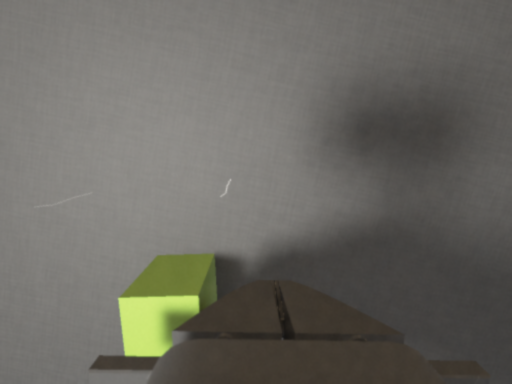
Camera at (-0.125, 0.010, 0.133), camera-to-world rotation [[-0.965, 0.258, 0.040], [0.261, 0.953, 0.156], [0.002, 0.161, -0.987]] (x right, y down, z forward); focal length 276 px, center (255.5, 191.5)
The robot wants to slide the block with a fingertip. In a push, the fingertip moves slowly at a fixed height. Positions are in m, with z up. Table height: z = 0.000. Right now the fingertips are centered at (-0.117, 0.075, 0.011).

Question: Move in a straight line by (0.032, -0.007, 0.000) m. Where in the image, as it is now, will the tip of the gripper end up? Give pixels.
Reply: (205, 289)

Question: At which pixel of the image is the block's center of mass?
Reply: (176, 300)

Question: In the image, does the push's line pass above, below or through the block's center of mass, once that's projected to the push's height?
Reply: Through it

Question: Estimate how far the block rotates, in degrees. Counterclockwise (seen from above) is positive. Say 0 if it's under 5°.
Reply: 0

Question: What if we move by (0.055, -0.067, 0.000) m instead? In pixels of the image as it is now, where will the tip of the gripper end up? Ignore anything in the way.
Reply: (117, 180)

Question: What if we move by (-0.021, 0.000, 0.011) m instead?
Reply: (321, 287)

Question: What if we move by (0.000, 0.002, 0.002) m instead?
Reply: (275, 293)

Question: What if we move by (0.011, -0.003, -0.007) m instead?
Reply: (250, 279)
